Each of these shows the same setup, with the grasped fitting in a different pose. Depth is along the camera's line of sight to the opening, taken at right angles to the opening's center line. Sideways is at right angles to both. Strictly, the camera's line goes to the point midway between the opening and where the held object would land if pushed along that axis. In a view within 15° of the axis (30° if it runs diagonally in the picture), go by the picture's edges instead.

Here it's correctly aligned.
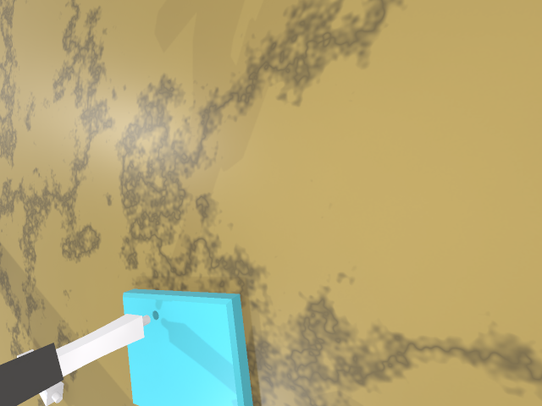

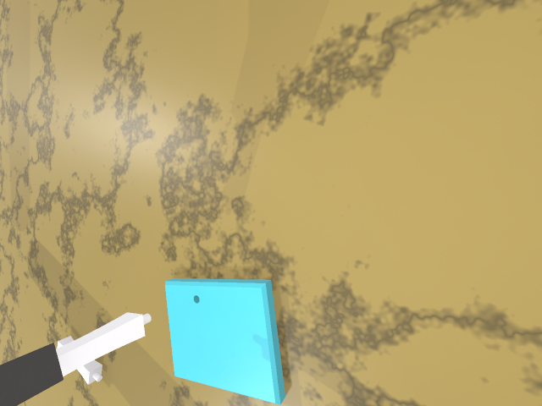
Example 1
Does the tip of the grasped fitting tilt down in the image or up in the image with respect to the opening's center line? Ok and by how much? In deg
1° up

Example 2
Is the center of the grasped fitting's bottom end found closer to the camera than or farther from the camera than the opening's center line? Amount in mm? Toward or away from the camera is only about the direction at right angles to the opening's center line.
0.6 mm farther
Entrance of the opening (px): (196, 299)

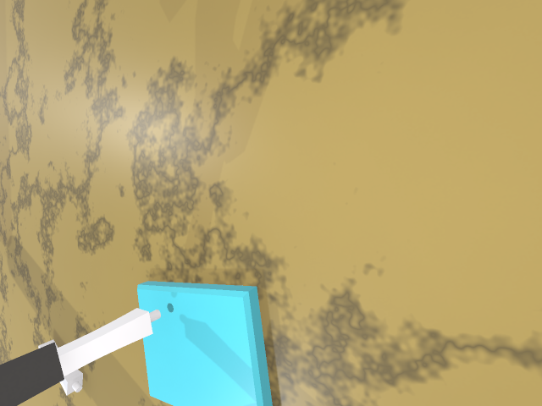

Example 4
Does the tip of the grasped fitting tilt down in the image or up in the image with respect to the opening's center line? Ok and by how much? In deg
0°

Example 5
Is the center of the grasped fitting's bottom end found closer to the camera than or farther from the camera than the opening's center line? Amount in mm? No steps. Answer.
0.0 mm
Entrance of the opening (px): (170, 307)

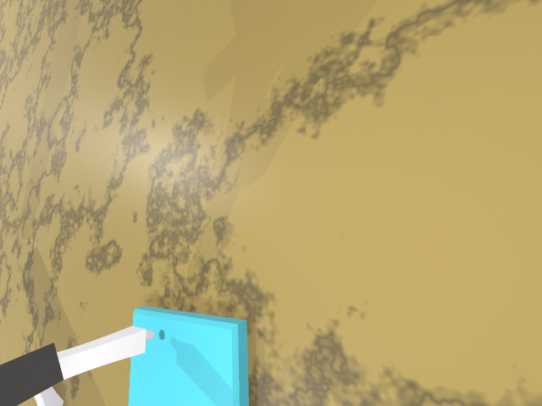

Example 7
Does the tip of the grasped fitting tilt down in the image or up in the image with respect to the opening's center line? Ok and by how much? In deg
0°

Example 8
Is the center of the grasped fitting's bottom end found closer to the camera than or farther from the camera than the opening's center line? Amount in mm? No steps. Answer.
1.4 mm closer
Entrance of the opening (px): (161, 335)

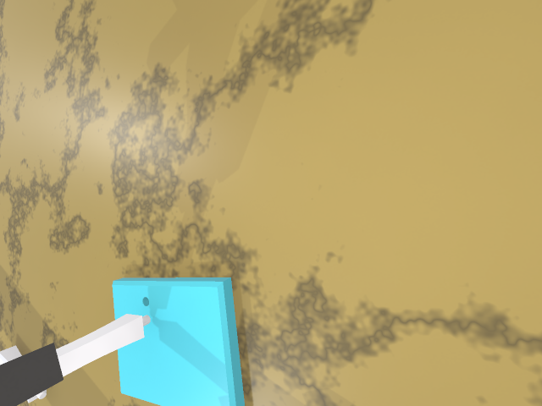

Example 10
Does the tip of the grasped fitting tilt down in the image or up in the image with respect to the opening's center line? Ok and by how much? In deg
0°

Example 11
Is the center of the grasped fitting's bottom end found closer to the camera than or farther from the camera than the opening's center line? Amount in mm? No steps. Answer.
0.3 mm closer
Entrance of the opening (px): (145, 301)

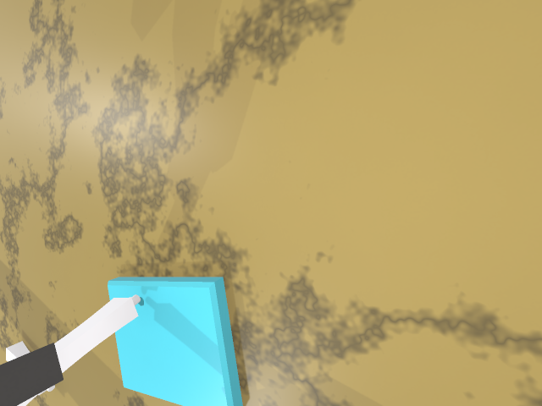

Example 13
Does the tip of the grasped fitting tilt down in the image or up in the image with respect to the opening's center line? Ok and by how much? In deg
12° up

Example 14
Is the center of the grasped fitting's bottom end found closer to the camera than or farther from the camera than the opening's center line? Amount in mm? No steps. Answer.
2.6 mm closer
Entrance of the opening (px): (140, 301)

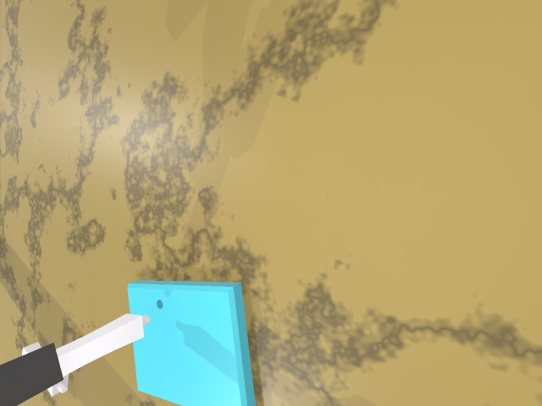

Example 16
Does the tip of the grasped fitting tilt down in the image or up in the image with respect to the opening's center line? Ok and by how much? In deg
0°

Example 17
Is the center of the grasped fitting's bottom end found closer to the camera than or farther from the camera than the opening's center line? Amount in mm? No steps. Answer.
0.1 mm closer
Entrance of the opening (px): (159, 304)

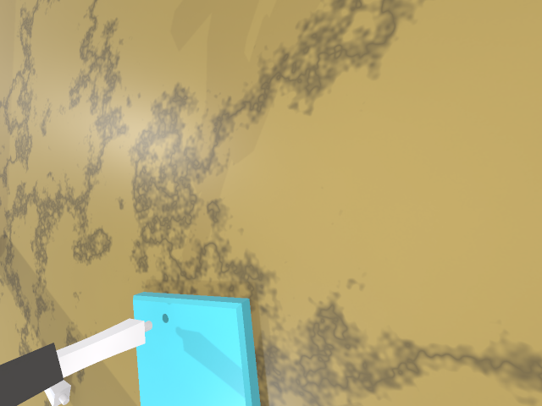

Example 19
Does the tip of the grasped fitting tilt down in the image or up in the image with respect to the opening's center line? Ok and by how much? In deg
2° down

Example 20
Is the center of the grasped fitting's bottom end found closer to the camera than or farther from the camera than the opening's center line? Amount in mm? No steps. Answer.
1.1 mm farther
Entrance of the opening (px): (165, 318)
